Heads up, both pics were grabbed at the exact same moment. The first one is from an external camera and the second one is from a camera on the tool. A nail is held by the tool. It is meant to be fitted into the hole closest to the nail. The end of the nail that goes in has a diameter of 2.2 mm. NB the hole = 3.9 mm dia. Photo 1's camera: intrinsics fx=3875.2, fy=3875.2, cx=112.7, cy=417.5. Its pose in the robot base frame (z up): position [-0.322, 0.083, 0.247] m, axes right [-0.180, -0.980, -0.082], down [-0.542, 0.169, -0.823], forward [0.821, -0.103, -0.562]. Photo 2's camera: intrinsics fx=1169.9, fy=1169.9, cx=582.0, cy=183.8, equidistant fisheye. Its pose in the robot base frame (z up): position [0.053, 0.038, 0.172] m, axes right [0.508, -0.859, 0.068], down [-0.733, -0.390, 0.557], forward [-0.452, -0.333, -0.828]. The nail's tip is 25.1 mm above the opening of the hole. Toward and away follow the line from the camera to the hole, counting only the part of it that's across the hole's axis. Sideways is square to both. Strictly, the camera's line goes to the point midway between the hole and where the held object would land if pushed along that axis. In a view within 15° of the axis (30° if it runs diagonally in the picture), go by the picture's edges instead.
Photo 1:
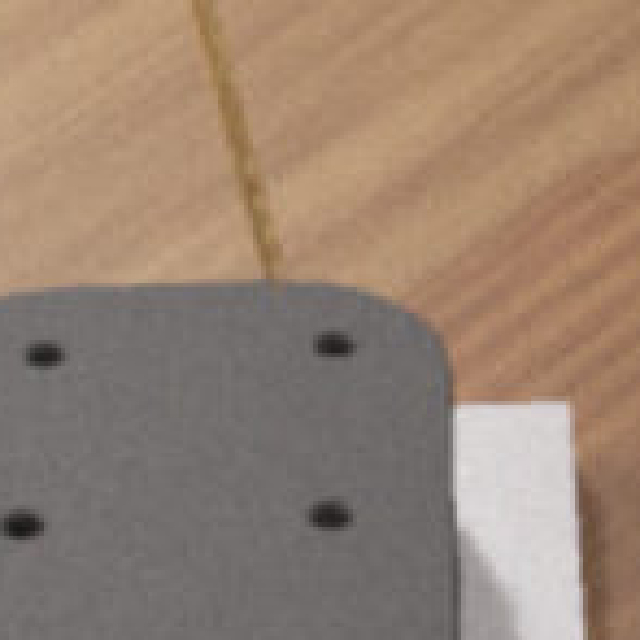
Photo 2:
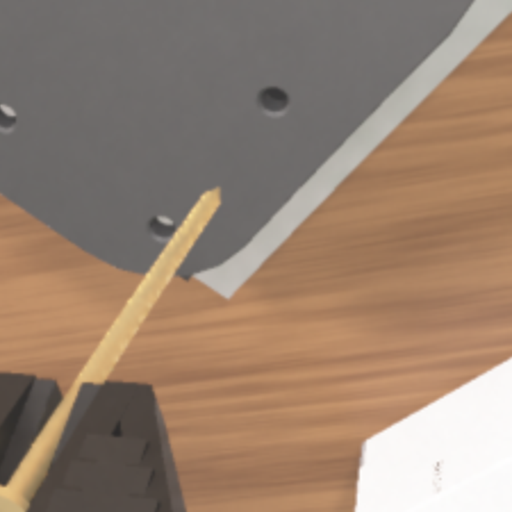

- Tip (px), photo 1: (278, 291)
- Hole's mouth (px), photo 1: (331, 514)
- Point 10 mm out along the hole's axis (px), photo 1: (326, 427)
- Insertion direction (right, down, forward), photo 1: [0.08, 0.82, 0.56]
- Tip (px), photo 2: (218, 189)
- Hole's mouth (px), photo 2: (273, 101)
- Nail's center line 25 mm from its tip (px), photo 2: (150, 289)
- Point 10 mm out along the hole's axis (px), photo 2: (261, 140)
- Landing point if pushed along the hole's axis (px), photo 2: (253, 86)
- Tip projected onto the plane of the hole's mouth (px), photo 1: (294, 515)
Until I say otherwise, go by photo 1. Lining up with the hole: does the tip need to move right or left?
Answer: Right
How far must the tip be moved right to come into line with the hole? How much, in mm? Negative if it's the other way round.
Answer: 4
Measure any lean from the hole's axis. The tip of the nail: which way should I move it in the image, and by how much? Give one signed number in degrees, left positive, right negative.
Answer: 10°
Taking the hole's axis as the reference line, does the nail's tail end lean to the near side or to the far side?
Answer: Far side
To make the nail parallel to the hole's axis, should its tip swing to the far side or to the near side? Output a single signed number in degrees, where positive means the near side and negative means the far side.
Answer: -5
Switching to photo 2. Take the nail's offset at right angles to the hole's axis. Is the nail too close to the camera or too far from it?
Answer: Too close
